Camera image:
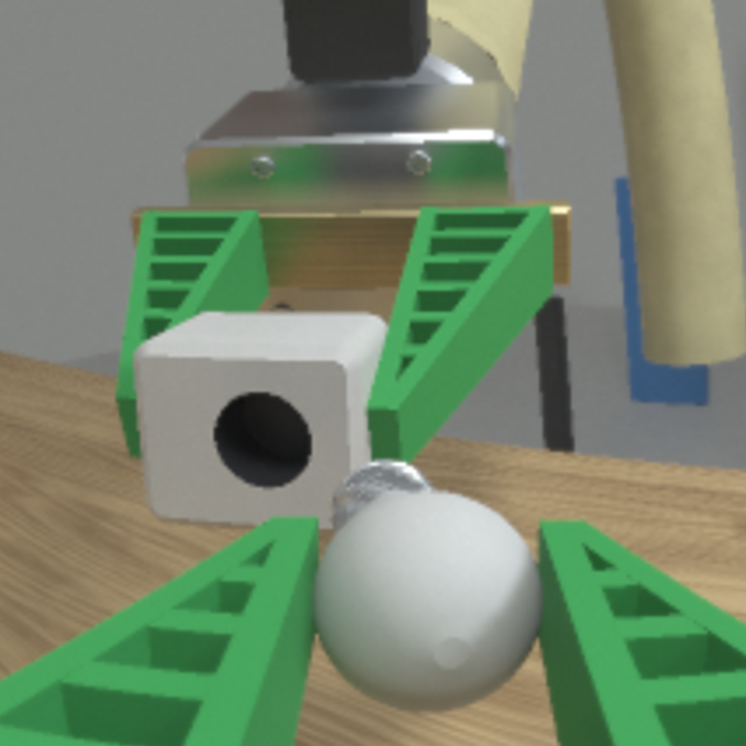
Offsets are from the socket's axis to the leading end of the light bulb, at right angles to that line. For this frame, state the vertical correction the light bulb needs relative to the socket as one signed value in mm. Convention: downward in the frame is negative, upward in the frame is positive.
+3.7 mm
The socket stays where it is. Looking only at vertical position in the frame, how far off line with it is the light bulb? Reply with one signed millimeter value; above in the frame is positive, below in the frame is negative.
-3.7 mm
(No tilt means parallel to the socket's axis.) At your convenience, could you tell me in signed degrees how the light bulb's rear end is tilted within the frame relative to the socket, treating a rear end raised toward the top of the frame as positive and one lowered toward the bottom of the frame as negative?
+2.4°
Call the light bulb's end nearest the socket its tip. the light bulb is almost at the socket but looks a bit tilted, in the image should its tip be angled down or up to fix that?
its tip should be angled up.
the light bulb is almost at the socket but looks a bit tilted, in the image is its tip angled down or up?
its tip is angled down.
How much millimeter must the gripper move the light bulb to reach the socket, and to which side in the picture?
19.9 mm to the left
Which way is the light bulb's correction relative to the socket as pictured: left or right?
Left
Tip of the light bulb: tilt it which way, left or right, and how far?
18.4° to the right
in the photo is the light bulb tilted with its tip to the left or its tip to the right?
left
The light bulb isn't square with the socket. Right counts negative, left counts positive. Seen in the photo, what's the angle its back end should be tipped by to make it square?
18.4°
